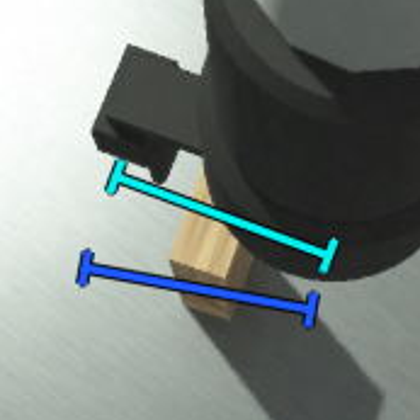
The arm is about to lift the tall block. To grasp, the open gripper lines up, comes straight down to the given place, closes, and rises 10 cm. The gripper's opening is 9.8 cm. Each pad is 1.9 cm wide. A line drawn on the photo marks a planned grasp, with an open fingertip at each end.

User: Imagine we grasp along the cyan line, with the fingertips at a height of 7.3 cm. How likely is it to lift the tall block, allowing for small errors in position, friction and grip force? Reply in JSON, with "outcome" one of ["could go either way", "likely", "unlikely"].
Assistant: {"outcome": "likely"}
